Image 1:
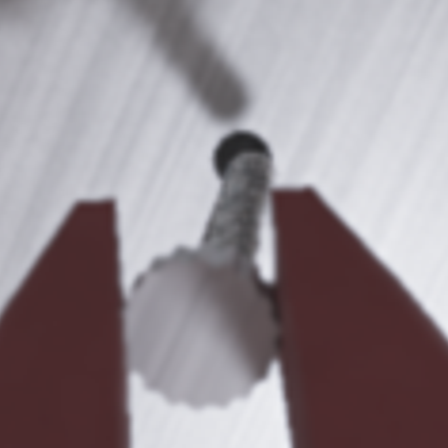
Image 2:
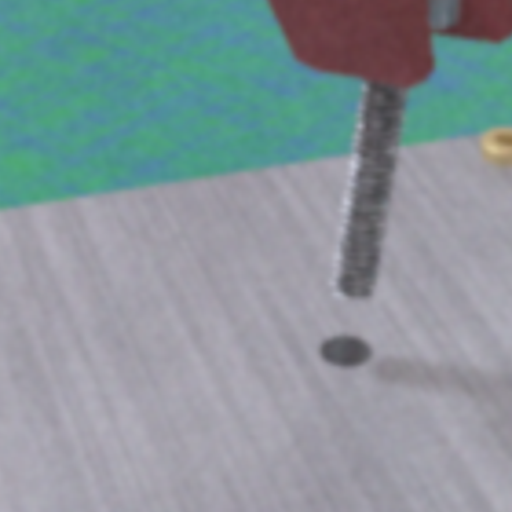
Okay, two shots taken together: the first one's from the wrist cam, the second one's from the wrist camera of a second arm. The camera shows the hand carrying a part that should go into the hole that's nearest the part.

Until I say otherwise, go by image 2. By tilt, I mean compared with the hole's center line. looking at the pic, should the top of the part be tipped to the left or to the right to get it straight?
left
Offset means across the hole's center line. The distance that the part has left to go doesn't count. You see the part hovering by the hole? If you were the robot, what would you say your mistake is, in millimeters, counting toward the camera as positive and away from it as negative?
+1 mm
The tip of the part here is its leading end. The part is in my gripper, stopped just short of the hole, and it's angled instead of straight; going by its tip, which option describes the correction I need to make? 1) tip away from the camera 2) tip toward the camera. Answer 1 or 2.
1
